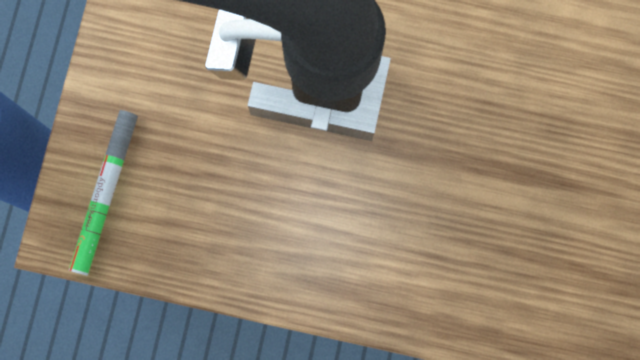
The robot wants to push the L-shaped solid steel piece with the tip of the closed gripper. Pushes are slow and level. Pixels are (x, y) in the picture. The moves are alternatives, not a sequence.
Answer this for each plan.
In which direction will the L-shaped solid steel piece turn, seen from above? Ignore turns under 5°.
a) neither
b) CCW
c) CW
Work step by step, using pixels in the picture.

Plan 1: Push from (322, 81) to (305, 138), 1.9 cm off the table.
Center of mass: (330, 104)
Looking along the push, its line passes 1.2 cm right of the center of mass.
Pushing on the right turns it counterclockwise.
Answer: b

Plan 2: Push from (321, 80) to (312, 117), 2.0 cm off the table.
Center of mass: (330, 104)
Looking along the push, its line passes 1.3 cm right of the center of mass.
Pushing on the right turns it counterclockwise.
Answer: b

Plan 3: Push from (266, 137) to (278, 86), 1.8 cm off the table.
Center of mass: (330, 104)
Looking along the push, its line passes 4.6 cm left of the center of mass.
Pushing on the left turns it clockwise.
Answer: c
